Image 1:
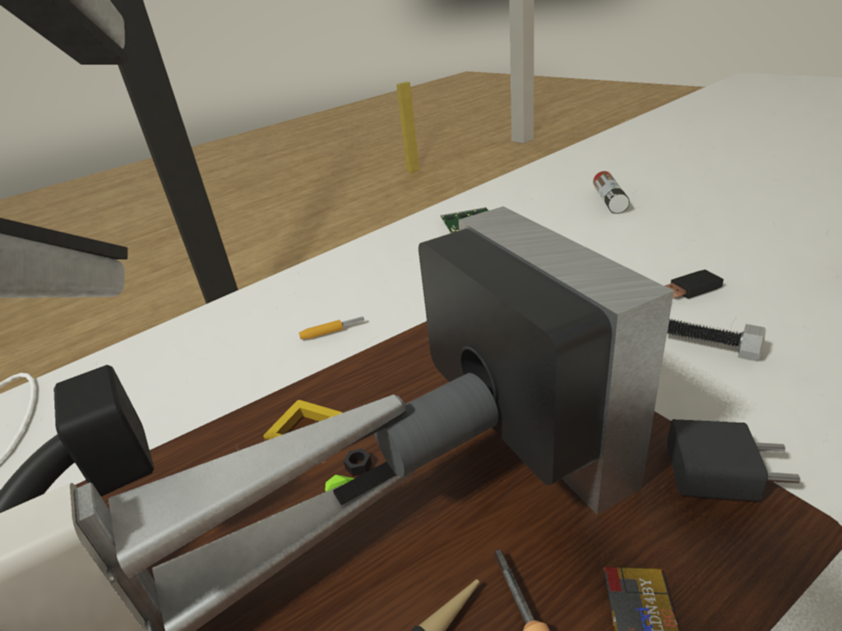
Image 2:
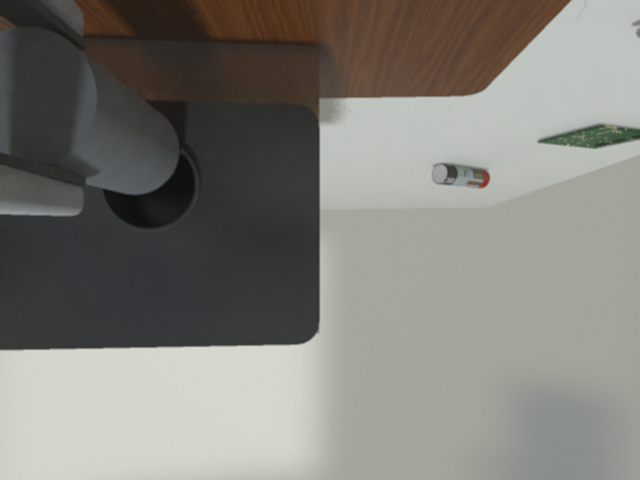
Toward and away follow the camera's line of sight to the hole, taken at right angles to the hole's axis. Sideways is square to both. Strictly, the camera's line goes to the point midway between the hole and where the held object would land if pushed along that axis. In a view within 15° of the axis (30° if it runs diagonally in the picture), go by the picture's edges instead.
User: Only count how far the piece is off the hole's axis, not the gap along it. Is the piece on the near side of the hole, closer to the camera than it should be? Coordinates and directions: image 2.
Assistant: No
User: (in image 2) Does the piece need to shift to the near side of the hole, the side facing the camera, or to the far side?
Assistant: near
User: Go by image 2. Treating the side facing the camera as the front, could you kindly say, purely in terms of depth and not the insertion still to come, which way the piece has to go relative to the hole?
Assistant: Toward the front
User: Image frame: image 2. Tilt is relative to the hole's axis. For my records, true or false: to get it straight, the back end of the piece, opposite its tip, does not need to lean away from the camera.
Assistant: True
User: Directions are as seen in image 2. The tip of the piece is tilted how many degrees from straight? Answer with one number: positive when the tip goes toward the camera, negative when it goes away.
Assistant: +4.1°
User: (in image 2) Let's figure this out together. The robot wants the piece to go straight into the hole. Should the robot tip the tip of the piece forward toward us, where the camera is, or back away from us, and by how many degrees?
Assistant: Back away from us, 4.1 degrees.
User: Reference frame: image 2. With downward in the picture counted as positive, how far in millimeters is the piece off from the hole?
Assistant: -7.5 mm
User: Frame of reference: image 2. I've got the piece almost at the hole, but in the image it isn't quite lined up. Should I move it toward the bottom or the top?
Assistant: bottom
